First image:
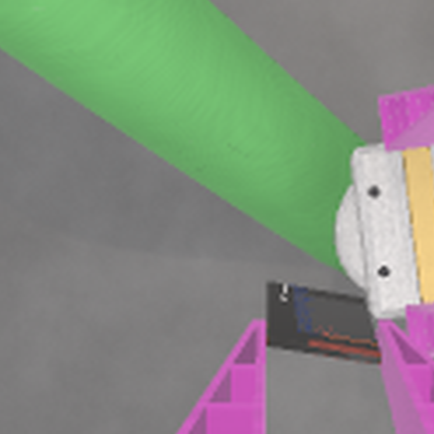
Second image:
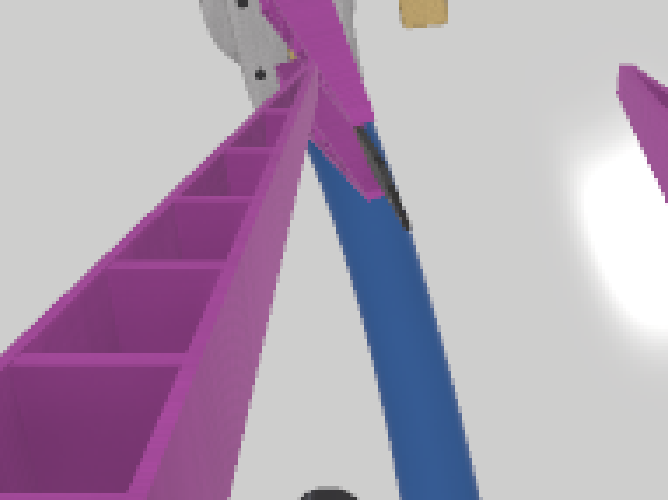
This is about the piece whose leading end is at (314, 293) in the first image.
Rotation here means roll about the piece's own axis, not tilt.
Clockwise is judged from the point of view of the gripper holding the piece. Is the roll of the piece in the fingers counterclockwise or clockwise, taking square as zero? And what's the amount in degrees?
clockwise, 10°

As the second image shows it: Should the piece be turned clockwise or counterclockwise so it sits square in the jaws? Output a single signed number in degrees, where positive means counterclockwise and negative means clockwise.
-10

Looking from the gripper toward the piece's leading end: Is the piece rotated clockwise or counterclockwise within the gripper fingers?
clockwise

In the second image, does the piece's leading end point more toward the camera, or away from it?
toward

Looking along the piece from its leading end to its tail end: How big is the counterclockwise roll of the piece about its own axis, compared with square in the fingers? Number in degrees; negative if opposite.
10
